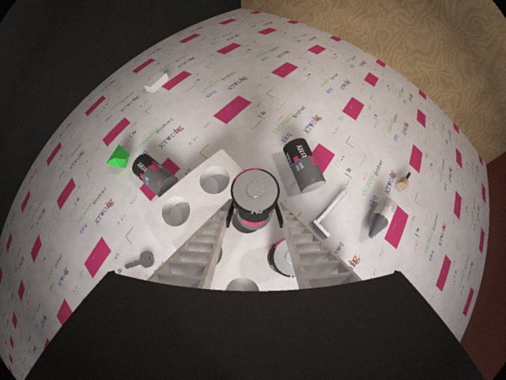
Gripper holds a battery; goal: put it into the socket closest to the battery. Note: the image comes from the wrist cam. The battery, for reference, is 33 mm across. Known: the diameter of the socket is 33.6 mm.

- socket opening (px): (247, 216)
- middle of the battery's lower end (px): (254, 213)
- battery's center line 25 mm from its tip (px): (254, 205)
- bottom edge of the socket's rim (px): (247, 233)
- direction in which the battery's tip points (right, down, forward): [-0.02, 0.37, 0.93]
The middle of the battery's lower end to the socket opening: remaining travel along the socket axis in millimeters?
Hard to tell from nearly end-on: roughly 0 to 18 mm. A look from the side would help.
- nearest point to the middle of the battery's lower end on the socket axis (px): (247, 215)
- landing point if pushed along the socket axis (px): (253, 215)
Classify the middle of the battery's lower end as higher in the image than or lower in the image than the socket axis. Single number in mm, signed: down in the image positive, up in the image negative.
-1.8
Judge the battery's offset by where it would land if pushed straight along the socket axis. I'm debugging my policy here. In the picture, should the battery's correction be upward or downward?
Downward
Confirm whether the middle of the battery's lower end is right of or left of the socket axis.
right
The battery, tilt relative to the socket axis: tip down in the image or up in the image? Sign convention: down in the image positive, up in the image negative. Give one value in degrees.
2
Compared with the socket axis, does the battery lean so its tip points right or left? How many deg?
0°
